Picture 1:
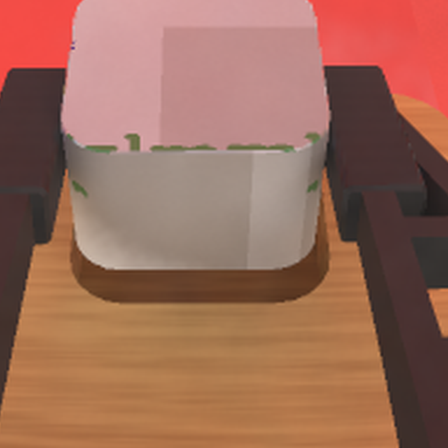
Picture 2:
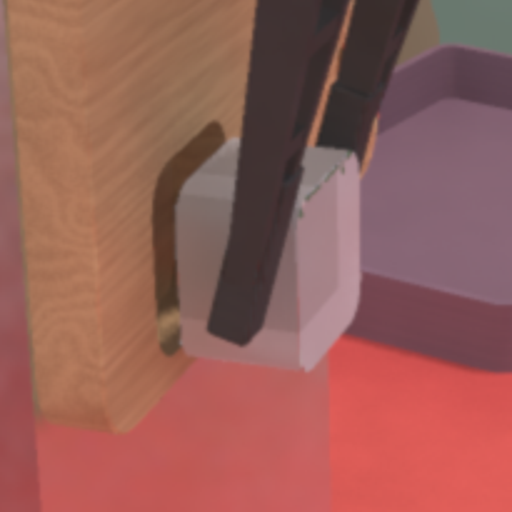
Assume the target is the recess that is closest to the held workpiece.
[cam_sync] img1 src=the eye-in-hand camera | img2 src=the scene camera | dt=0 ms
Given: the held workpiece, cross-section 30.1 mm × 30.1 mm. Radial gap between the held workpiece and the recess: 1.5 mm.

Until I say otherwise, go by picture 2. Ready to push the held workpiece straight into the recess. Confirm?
Yes. It's lined up and straight, so push it straight in.
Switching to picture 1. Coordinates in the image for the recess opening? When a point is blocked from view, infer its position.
[199, 202]
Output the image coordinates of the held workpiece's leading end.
[195, 180]
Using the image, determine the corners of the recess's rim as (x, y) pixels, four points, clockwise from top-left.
[84, 117], [313, 116], [335, 302], [65, 303]
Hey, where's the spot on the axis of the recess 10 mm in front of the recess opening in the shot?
[199, 149]
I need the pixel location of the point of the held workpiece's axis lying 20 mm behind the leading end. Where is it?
[195, 63]
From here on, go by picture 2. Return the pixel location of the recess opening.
[192, 238]
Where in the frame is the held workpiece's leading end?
[211, 246]
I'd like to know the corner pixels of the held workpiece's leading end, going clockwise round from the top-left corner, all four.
[172, 192], [241, 127], [247, 296], [181, 367]
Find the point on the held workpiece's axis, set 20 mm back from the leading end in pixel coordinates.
[326, 260]
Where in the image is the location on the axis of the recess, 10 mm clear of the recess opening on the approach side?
[249, 245]
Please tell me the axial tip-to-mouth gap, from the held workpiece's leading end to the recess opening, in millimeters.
3.1 mm
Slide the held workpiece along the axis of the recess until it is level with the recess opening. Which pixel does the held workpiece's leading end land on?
[194, 244]
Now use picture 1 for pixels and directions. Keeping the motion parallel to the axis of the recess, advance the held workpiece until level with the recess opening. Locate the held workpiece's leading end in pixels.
[195, 195]
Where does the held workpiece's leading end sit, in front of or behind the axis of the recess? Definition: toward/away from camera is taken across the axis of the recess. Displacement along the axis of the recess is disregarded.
behind
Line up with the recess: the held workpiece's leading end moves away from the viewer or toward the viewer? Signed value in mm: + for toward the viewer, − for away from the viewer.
1.2
